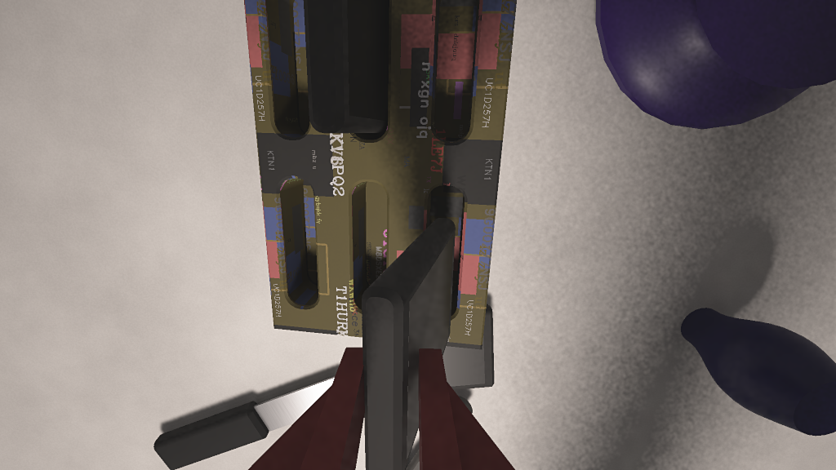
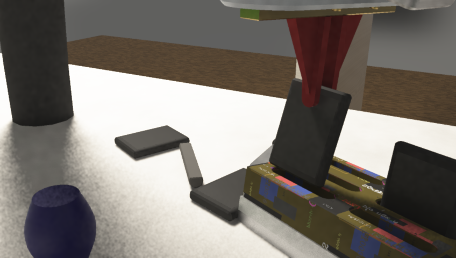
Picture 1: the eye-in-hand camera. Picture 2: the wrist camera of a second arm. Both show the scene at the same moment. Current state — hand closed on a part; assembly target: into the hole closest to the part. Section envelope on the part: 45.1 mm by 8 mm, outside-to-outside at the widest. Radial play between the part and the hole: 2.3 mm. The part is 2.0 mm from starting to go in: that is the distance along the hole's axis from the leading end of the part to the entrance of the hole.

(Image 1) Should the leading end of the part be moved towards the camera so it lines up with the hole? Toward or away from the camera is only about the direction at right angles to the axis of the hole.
yes
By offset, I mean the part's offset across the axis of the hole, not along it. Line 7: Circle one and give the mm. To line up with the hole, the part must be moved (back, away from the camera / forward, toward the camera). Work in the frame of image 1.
Forward, toward the camera, 7.9 mm
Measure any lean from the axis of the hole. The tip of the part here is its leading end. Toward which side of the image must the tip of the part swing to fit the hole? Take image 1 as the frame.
Left
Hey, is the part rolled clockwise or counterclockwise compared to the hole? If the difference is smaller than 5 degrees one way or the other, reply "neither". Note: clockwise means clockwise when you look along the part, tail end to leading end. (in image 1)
neither
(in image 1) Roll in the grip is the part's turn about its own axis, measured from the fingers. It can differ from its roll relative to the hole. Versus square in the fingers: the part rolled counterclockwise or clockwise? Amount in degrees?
0 degrees
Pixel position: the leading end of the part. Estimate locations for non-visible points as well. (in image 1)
(441, 279)
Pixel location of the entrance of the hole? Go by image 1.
(442, 256)
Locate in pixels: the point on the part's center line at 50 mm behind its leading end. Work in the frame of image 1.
(396, 368)
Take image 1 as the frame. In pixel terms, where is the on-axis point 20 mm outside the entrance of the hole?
(440, 280)
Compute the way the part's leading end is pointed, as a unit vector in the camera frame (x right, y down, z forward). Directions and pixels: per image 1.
[0.29, -0.25, 0.93]
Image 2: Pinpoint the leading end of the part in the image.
(294, 174)
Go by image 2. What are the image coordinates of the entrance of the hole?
(303, 182)
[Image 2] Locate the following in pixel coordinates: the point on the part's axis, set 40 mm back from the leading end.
(312, 115)
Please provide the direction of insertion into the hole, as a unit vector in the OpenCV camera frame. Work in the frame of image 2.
[-0.12, 0.95, 0.28]
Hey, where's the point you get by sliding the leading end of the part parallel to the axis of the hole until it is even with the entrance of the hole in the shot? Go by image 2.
(293, 177)
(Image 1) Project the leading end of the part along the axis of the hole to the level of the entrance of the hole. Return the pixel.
(442, 277)
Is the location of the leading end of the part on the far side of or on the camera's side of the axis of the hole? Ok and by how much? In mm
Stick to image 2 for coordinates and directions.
far side, 4.8 mm
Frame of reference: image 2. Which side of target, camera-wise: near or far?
Far.
